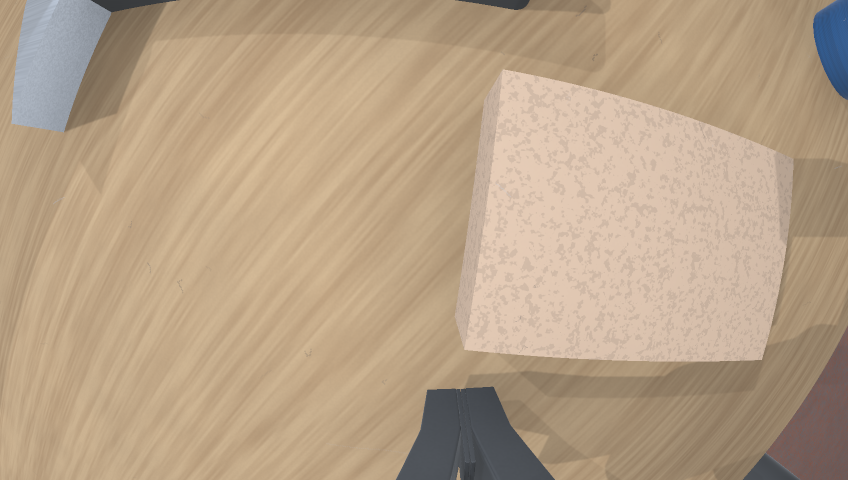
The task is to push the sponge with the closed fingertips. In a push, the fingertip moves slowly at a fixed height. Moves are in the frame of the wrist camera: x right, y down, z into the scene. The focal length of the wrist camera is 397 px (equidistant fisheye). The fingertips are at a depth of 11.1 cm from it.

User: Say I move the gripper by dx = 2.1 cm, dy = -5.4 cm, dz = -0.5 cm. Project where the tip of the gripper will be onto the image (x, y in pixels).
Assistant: (538, 228)

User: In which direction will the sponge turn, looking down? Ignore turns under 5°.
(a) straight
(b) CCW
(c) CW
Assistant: c
